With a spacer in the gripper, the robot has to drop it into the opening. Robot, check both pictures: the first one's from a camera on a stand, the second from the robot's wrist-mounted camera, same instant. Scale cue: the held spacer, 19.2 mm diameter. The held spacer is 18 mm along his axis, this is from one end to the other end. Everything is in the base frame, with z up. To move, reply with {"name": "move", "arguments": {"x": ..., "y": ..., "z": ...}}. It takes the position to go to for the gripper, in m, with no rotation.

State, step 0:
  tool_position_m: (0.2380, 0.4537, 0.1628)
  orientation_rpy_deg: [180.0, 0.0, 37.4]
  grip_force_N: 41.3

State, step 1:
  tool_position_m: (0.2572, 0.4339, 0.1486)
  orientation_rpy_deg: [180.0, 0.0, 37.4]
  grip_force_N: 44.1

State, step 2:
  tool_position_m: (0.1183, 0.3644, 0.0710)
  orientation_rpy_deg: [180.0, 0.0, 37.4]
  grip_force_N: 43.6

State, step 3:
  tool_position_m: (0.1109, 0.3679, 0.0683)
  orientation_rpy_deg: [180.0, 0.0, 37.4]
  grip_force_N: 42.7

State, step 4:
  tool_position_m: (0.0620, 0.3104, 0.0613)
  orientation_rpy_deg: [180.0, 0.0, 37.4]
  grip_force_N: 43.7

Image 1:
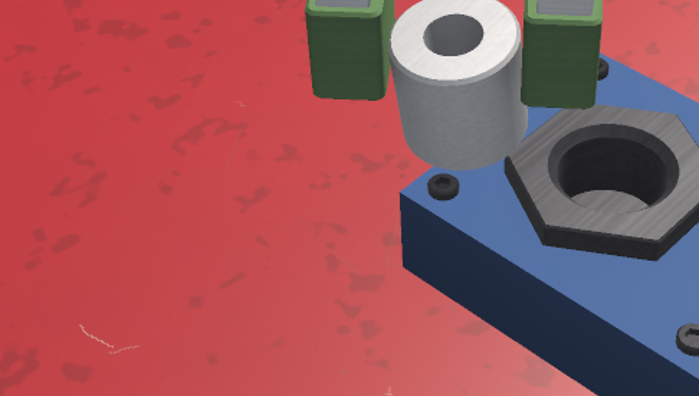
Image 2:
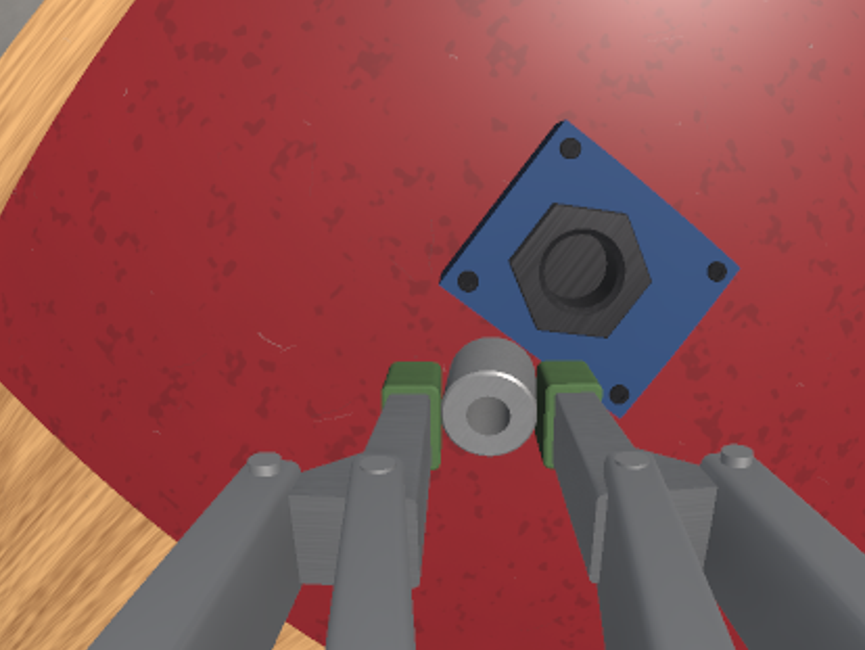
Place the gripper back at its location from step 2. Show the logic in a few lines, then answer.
Now at (0.0620, 0.3104, 0.0613)
Move by (0.0563, 0.0540, 0.0097)
x: 0.0620 + 0.0563 = 0.1183
y: 0.3104 + 0.0540 = 0.3644
z: 0.0613 + 0.0097 = 0.0710
Final answer: {"name": "move", "arguments": {"x": 0.1183, "y": 0.3644, "z": 0.0710}}
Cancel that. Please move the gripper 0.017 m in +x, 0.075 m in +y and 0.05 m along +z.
{"name": "move", "arguments": {"x": 0.0790, "y": 0.3854, "z": 0.1113}}
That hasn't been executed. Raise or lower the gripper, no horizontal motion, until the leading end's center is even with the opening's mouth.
{"name": "move", "arguments": {"x": 0.0620, "y": 0.3104, "z": 0.0357}}
